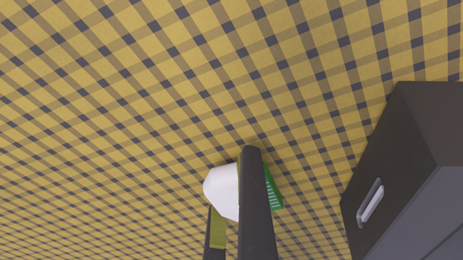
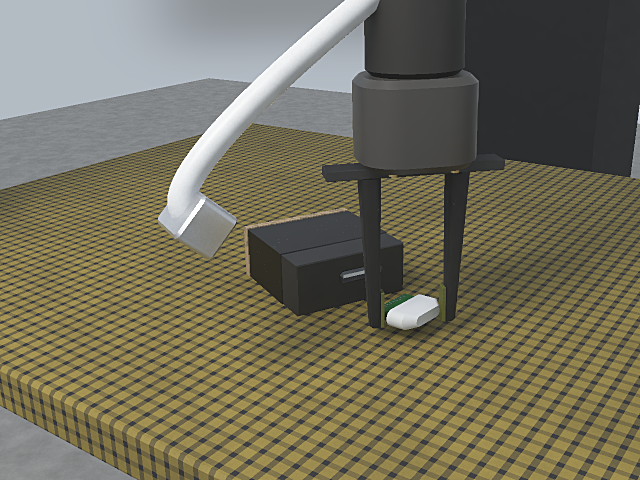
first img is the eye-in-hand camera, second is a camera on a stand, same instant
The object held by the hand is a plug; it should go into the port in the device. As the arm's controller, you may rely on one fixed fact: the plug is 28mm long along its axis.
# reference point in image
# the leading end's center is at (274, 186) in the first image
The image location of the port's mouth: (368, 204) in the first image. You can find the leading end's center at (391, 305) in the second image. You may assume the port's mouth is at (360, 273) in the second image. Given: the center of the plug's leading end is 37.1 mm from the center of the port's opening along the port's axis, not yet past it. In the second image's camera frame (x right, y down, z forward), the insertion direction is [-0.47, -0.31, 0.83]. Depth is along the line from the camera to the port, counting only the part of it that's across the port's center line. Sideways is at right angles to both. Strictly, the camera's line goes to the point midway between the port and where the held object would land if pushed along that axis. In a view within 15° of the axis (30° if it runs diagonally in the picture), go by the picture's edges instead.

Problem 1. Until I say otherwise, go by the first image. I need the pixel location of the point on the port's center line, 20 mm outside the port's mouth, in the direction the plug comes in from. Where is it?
(318, 203)
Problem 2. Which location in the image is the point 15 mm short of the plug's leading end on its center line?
(240, 193)
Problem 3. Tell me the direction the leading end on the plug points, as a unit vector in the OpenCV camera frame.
[0.94, -0.26, -0.23]
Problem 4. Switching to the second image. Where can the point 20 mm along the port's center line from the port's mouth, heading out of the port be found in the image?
(376, 284)
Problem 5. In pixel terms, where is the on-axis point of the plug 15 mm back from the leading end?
(411, 311)
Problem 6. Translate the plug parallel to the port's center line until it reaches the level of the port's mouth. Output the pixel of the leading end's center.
(361, 284)
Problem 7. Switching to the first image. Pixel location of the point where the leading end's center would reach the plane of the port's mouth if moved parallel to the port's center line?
(363, 187)
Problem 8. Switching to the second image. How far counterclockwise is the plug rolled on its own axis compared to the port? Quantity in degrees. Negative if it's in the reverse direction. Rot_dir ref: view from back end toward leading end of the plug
0
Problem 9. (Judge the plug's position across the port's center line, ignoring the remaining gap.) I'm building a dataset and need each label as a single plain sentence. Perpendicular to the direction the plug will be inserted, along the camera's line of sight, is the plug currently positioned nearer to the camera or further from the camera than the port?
It is positioned further from the camera.
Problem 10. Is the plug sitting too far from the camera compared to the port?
Yes
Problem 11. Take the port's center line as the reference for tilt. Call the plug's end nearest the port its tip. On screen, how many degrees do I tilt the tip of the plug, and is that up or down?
15°, up
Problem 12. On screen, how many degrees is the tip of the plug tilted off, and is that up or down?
15°, down
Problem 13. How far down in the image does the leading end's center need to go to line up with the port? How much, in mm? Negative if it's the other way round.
-6.0
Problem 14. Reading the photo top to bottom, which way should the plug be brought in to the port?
Toward the top
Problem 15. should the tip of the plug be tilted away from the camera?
yes
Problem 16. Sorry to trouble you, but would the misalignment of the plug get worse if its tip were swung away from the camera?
No
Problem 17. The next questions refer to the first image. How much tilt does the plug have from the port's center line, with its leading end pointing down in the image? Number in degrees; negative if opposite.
-13
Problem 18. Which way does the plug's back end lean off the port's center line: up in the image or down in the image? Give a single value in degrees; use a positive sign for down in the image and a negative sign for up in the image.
13
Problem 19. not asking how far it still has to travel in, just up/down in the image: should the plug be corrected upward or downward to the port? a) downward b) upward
a
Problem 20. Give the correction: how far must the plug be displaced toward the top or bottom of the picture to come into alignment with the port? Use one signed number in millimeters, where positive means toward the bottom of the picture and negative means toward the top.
+6.8 mm
